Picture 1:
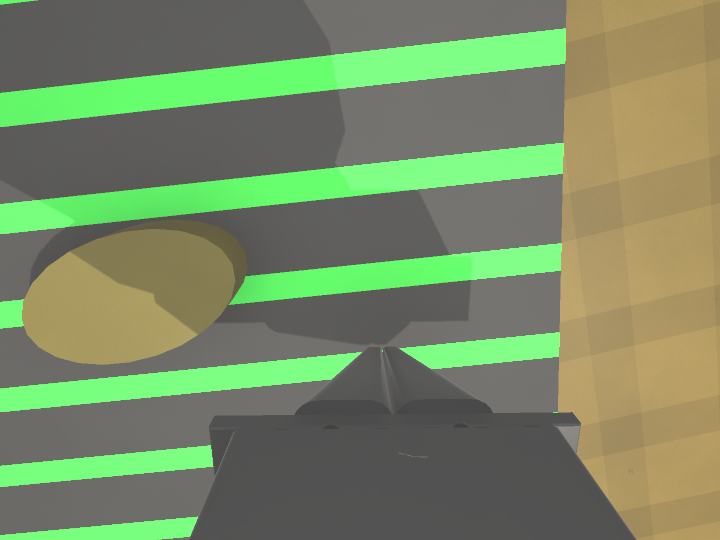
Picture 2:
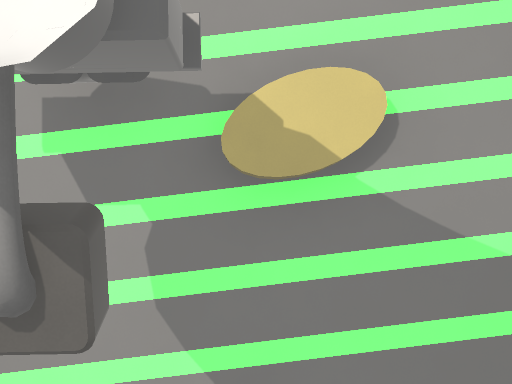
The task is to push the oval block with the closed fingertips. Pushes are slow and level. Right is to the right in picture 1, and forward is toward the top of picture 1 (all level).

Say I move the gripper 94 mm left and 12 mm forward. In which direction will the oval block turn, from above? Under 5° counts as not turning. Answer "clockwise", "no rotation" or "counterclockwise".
clockwise

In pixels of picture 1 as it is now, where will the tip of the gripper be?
(141, 330)

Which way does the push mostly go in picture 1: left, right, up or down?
left

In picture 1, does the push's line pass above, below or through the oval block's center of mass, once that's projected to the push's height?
Below it

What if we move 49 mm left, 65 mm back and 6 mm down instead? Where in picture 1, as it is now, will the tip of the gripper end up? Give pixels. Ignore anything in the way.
(270, 482)

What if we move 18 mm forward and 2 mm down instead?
(382, 313)

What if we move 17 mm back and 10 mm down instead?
(380, 382)
